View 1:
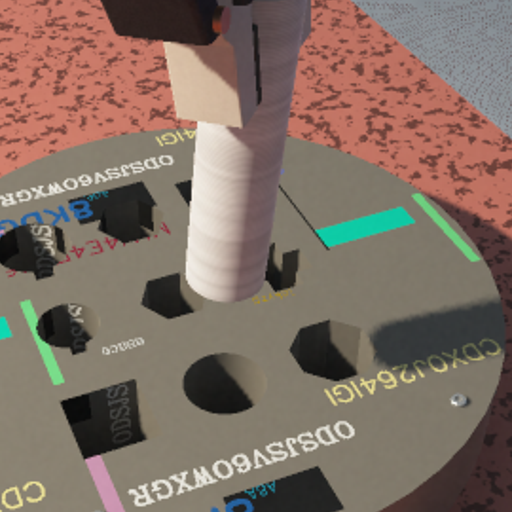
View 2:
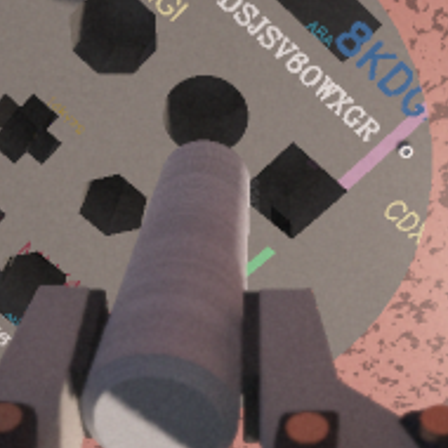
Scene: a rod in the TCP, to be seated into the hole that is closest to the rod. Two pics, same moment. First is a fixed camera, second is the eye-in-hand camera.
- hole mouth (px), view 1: [224, 382]
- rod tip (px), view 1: [224, 280]
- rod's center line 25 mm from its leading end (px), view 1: [233, 201]
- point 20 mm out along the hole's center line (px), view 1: [224, 331]
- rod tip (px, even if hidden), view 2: [205, 179]
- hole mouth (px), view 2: [205, 116]
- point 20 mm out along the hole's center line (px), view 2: [200, 146]
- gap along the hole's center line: 4.0 cm
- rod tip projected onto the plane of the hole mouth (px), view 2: [214, 112]
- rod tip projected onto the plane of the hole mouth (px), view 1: [224, 389]
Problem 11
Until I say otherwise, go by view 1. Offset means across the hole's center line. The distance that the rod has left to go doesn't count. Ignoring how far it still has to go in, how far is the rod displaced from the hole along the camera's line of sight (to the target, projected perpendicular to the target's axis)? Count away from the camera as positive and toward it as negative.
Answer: -3 mm
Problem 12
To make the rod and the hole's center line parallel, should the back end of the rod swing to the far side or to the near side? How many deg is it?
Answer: 1° to the far side
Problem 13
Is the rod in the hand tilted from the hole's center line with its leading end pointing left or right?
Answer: left
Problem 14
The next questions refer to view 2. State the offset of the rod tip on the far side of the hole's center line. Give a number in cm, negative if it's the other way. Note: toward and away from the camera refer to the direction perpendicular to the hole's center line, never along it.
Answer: -0.1
